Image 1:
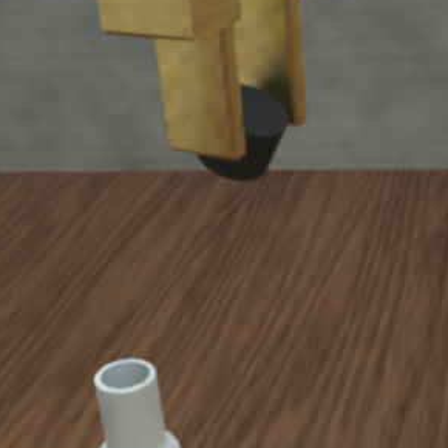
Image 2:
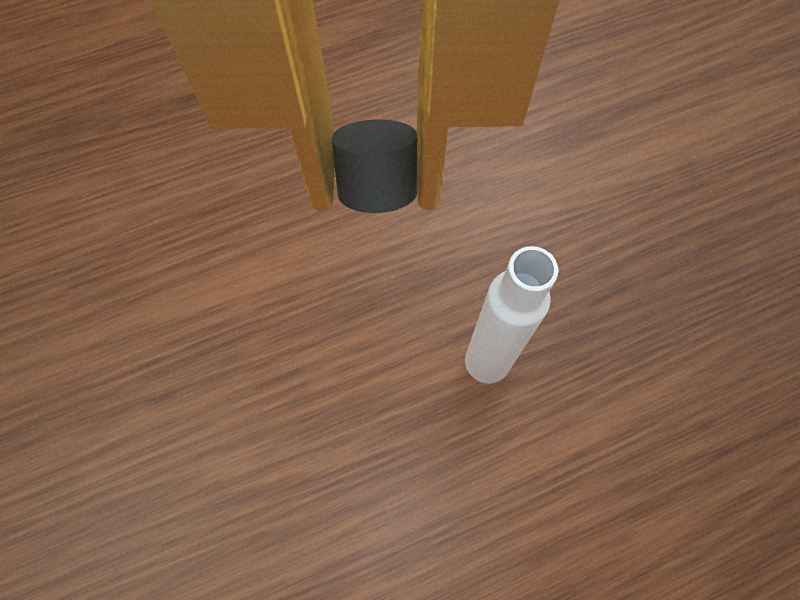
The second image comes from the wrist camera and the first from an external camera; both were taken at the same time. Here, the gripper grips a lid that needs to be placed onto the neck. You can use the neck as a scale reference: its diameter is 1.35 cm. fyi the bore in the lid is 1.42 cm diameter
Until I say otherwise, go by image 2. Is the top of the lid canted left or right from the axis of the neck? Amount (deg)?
7° left
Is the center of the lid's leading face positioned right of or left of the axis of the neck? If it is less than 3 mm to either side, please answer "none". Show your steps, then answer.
Leading end at (377, 193), neck at (533, 267)
Gap along the axis ≈ 35.8 mm
Pushed straight on, it lands at (383, 264)
Its miss has a component of 148.1 px left
Scale that way ≈ 3.69 px/mm
Offset = 148.1 / 3.69 = 40.1 mm
Final answer: Left
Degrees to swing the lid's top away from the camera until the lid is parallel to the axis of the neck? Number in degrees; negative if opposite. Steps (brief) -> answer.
If it were straight, the lid would be seen about 32° from end-on
It's seen about 62° from end-on
Its top leans 62 - 32 = 30° away from the camera, so its leading end points towards the camera
Final answer: -30
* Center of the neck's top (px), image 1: (124, 375)
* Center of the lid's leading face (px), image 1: (231, 155)
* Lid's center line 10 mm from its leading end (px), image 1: (245, 120)
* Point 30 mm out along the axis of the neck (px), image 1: (103, 250)
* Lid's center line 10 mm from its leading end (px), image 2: (375, 149)
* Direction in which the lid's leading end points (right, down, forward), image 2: [0.03, 0.78, 0.62]
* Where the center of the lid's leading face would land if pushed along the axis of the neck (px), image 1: (245, 296)
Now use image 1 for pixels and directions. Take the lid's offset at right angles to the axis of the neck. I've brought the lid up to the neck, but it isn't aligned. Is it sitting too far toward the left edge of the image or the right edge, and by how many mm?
The right edge, 29.6 mm
